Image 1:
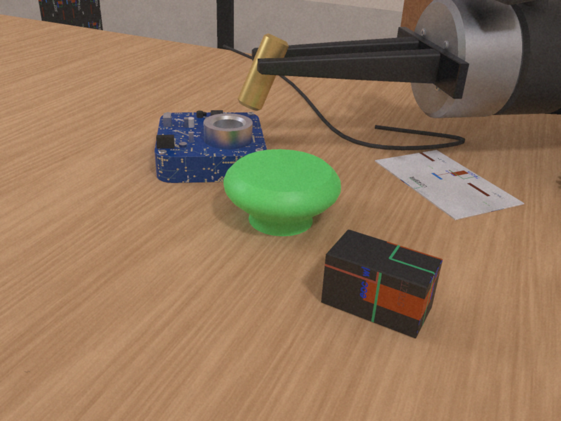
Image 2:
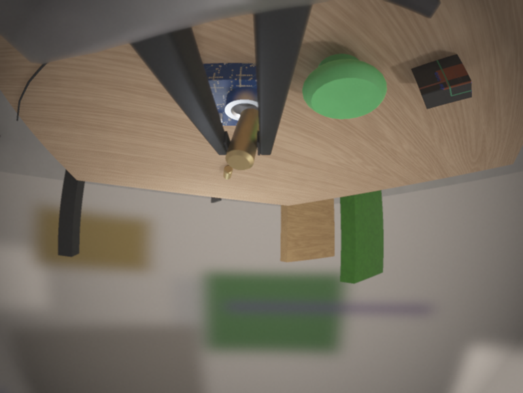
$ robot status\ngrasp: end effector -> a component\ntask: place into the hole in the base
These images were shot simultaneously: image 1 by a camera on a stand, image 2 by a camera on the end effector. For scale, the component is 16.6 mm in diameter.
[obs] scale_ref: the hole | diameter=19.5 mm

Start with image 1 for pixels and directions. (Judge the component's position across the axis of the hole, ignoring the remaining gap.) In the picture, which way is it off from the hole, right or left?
right

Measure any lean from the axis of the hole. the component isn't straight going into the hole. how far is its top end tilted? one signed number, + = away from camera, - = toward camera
+10°

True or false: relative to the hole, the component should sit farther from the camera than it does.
True

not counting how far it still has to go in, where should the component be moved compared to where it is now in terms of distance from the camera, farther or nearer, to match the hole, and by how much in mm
farther, 4.7 mm

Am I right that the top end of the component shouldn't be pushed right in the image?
Yes

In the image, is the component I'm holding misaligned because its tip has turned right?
No
